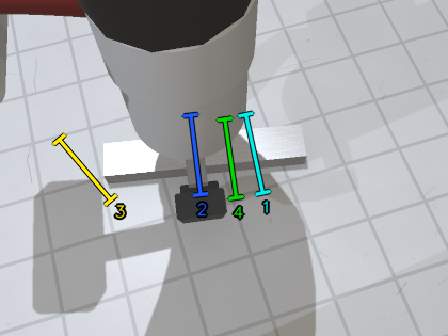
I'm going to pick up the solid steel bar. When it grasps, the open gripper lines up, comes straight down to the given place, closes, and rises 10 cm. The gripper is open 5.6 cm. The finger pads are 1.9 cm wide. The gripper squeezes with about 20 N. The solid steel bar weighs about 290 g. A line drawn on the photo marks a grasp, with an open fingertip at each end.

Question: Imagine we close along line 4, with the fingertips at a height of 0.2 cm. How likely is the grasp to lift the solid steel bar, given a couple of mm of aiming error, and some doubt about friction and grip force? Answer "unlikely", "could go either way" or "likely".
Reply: likely
